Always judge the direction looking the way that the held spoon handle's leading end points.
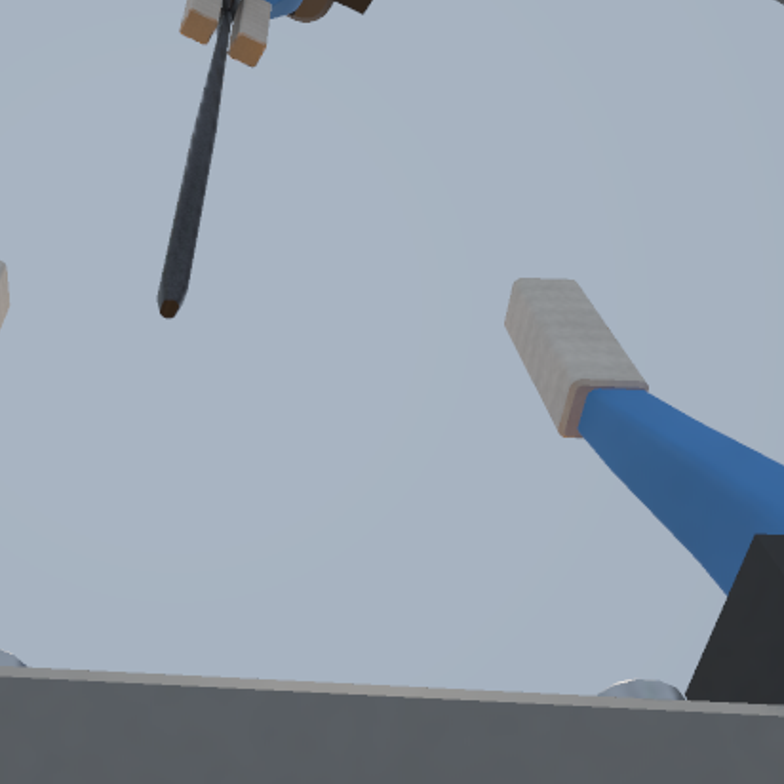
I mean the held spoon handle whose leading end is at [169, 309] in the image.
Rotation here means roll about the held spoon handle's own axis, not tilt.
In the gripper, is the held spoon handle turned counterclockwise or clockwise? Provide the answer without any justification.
clockwise

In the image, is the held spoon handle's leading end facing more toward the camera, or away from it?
toward

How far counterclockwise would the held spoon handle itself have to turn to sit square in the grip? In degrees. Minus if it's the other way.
10
